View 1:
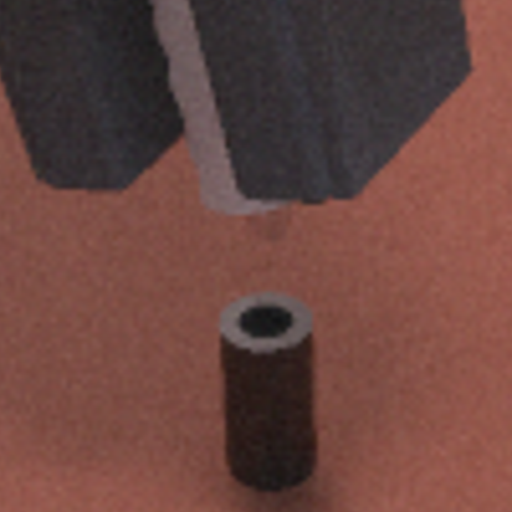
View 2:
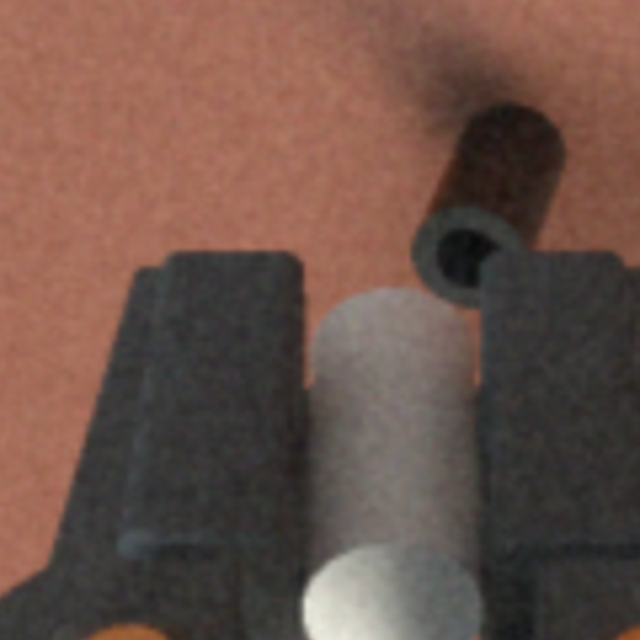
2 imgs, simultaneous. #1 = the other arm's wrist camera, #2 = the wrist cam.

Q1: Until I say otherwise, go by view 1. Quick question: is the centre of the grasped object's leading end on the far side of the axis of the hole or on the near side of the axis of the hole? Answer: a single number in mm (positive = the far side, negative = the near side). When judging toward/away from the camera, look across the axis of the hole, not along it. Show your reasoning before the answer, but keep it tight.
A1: View 1: tip at (275, 235), hole at (265, 321)
View 2: tip at (393, 312), hole at (468, 258)
Let g be the gap along the axis, d the offset away from view 1's camera, and s the offset to the right in view 1
s ≈ 1.2 mm
In view 1 it looks 7.5 mm out along the axis: 0.79 g + 0.61 d = 7.5
In view 2 it looks -3.4 mm across the axis (right is positive): 0.74 d - 0.68 s = -3.4
Solving: g = 12.2 mm, d = -3.5 mm
=> -3.5
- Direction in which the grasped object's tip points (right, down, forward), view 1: [0.24, 0.88, 0.42]
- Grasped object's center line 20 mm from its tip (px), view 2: (393, 497)
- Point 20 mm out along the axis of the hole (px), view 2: (405, 411)
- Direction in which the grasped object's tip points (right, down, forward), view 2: [0.00, -0.58, 0.81]
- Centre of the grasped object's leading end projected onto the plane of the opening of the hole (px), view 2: (432, 225)
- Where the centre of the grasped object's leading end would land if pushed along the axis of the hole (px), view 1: (279, 344)
